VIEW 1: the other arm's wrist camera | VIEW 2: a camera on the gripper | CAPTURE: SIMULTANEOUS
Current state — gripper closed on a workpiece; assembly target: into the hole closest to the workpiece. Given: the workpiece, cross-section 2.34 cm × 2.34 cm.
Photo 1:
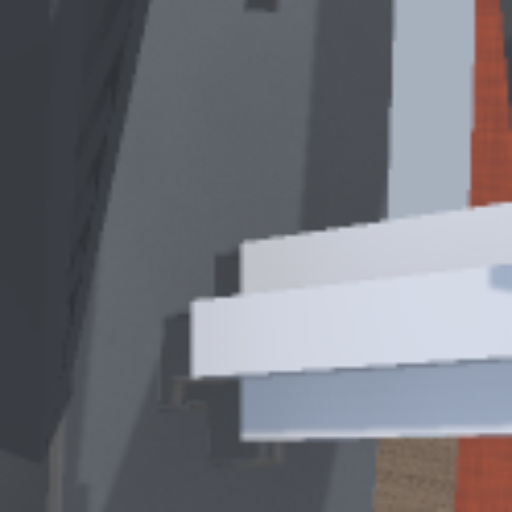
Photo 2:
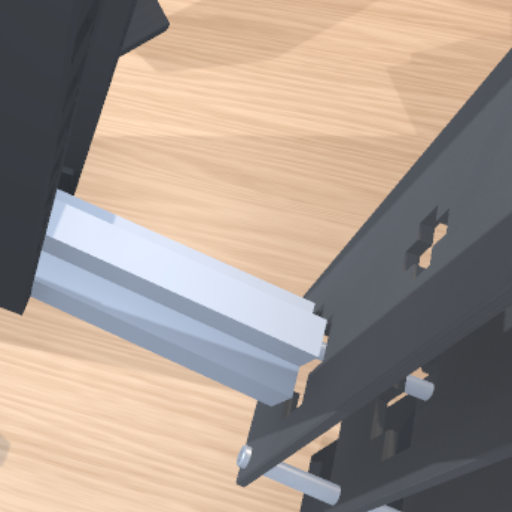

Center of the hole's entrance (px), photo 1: (249, 360)
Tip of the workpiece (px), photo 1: (270, 342)
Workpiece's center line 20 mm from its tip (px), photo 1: (382, 332)
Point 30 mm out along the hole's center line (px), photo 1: (414, 390)
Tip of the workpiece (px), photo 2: (293, 354)
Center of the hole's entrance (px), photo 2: (303, 361)
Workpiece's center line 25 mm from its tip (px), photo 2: (189, 307)
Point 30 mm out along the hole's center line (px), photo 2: (174, 311)
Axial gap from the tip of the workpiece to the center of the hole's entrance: 3.0 mm
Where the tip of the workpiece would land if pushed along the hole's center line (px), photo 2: (306, 359)
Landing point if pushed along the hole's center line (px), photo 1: (255, 339)

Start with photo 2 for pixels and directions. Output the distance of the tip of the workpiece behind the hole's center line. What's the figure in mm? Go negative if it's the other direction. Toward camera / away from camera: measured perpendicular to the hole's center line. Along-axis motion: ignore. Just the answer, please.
-2.6

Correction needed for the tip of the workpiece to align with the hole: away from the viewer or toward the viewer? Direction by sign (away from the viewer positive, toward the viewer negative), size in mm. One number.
+2.6

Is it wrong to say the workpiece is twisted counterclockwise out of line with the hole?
Yes

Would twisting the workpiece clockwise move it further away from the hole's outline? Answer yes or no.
Yes

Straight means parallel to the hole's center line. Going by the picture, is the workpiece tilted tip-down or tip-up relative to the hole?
tip-down

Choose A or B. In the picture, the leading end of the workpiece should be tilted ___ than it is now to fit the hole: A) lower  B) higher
B

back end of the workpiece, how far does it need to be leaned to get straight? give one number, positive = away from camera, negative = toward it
+8°

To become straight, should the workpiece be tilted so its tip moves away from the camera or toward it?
It should be tilted so its tip moves toward the camera.
